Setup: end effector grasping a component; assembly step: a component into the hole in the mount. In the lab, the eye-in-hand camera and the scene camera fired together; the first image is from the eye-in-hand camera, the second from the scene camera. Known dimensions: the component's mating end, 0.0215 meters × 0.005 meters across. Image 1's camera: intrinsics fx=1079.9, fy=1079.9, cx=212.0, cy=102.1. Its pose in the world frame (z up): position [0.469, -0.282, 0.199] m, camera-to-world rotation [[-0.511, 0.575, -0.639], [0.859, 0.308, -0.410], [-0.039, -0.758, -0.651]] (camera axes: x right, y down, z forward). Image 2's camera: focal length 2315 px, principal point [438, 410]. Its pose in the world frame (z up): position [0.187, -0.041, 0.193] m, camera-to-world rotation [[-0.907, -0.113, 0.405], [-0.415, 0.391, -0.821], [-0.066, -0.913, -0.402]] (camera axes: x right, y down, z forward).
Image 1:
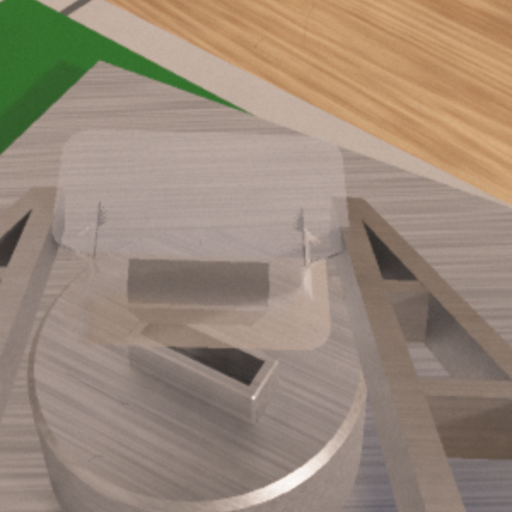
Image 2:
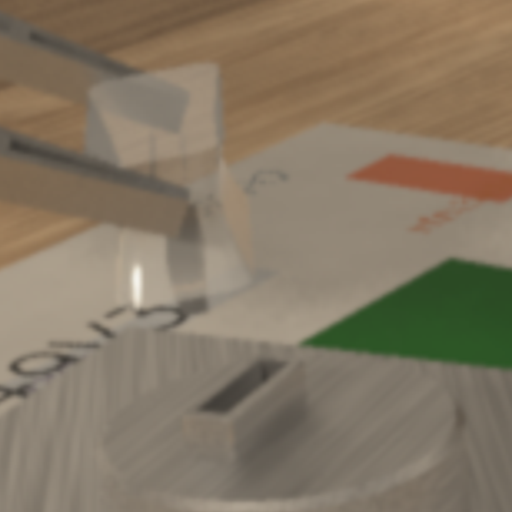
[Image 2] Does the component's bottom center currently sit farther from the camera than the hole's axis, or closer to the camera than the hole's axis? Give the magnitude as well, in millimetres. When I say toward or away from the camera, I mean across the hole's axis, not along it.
0.0 mm
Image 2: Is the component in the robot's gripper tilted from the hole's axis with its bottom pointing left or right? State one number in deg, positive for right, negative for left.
6
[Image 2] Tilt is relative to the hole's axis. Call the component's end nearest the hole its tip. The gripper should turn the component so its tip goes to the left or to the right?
So the tip goes to the left.
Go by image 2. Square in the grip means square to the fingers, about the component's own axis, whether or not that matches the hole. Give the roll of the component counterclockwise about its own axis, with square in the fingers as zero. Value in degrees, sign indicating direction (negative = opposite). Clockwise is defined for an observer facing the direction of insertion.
0
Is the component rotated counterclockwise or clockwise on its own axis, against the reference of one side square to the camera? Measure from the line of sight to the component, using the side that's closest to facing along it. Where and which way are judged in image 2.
clockwise
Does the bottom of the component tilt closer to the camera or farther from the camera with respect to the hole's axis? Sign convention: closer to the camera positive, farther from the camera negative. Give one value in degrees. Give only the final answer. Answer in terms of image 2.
-4
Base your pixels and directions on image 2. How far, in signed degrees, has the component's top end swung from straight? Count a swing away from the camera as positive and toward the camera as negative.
-4°
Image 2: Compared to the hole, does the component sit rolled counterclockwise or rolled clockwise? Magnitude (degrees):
counterclockwise, 30 degrees
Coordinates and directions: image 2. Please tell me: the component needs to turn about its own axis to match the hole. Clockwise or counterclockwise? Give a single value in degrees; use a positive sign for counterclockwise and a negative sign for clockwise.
-30
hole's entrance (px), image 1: [201, 347]
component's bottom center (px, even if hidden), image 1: [197, 313]
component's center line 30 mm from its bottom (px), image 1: [201, 196]
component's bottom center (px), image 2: [195, 291]
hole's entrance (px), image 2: [243, 385]
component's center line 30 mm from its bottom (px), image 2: [155, 121]
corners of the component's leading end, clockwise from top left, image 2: [182, 272], [206, 268], [208, 311], [183, 316]
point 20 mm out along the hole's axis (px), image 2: [231, 272]
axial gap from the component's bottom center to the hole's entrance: 17.4 mm
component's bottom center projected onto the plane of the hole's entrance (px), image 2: [206, 389]
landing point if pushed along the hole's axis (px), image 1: [201, 377]
